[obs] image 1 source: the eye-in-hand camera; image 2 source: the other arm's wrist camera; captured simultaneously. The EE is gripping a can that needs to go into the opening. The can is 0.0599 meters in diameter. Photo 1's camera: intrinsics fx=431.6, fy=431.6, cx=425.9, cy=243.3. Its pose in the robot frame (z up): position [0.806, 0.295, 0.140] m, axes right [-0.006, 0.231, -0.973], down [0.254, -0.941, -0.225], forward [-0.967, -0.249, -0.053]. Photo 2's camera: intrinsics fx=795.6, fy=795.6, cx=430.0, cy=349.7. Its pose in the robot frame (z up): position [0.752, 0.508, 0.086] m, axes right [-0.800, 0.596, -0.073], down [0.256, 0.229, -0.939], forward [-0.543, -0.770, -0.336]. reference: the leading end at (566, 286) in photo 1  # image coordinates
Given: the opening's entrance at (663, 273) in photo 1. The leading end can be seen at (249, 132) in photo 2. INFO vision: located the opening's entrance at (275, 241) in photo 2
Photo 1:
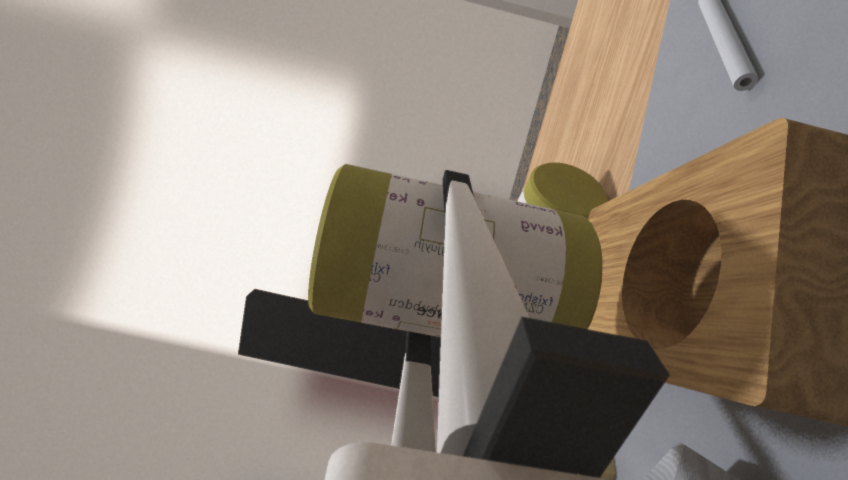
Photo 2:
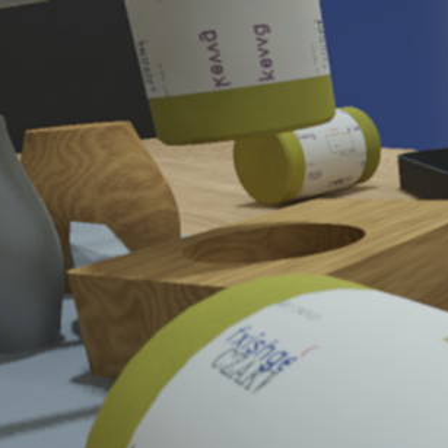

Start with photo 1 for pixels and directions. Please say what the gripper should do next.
Tilt the can's back end 3 degrees away from the camera, pivoting on its leading end. Shift the can 14.2 mm up in the image and 6.9 mm toward the camera. Then push it straight in.
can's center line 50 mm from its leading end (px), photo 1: (451, 262)
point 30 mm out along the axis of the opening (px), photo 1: (593, 256)
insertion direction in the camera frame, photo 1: [0.97, 0.23, 0.05]
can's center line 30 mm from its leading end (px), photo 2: (231, 37)
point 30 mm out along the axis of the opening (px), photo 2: (262, 150)
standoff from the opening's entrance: 35.2 mm
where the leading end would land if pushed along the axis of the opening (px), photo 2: (264, 234)
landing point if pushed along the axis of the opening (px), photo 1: (645, 304)
